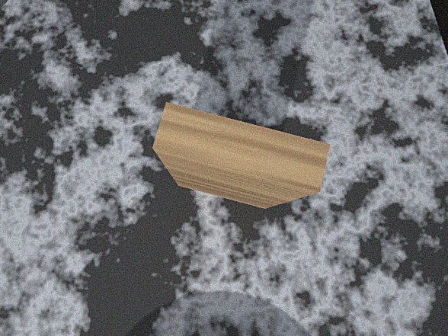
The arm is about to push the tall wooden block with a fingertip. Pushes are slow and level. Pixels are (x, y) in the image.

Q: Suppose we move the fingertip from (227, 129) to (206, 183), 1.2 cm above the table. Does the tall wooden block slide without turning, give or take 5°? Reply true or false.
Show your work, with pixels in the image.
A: In the image, it goes mostly down.
The center of mass is at (230, 171). Projected to the push's height, it's at (225, 182).
The push's line passes left of the center of mass.
Pushing down, left of the center of mass, turns it counterclockwise.
Answer: false
